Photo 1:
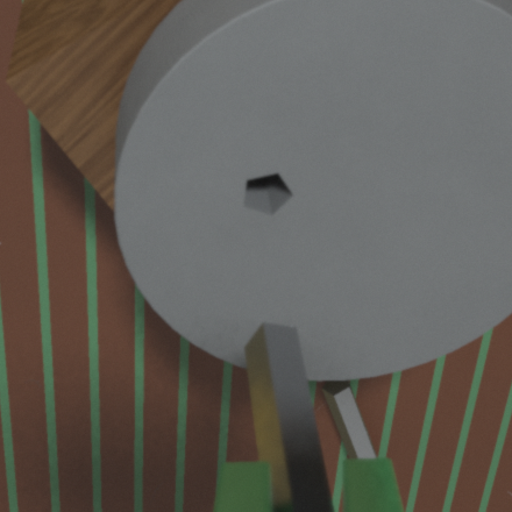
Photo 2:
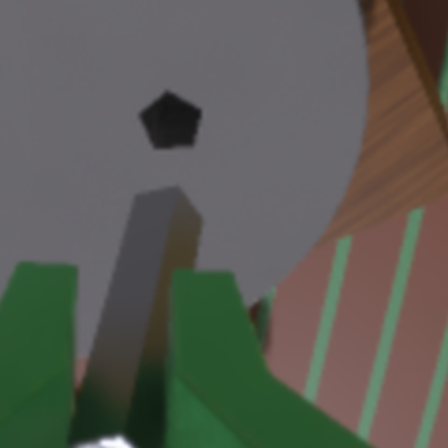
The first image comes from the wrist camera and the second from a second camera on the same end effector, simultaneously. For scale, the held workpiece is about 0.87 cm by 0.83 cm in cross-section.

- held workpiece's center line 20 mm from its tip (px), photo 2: (145, 301)
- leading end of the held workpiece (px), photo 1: (273, 344)
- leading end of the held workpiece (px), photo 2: (165, 216)
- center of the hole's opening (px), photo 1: (266, 194)
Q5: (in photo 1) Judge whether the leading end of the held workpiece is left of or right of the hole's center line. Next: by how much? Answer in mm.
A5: 3.2 mm left
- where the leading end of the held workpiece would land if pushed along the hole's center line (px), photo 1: (250, 202)
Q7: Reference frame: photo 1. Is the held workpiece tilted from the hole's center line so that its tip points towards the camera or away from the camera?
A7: away
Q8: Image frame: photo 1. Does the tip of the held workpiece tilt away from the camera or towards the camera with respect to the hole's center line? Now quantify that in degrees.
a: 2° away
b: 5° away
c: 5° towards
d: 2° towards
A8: b
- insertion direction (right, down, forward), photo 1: [-0.12, -0.53, 0.84]
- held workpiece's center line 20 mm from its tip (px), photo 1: (288, 432)
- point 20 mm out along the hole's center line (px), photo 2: (156, 170)
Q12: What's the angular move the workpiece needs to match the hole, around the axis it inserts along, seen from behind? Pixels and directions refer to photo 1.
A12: 27 degrees counterclockwise
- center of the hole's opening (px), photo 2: (171, 122)
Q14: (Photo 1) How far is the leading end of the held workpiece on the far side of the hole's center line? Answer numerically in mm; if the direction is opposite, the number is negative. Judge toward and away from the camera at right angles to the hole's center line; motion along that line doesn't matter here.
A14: +1.2
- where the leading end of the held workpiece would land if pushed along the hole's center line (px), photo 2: (192, 114)
